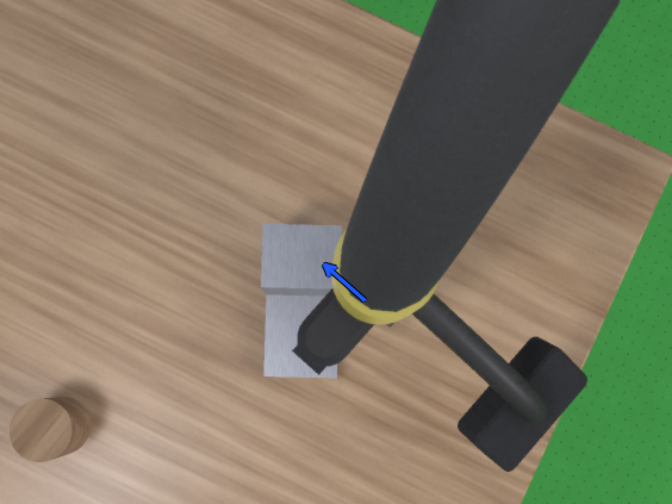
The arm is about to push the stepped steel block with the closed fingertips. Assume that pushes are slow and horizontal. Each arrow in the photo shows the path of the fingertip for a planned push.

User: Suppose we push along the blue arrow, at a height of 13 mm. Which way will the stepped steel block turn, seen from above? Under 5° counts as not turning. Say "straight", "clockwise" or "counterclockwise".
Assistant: counterclockwise
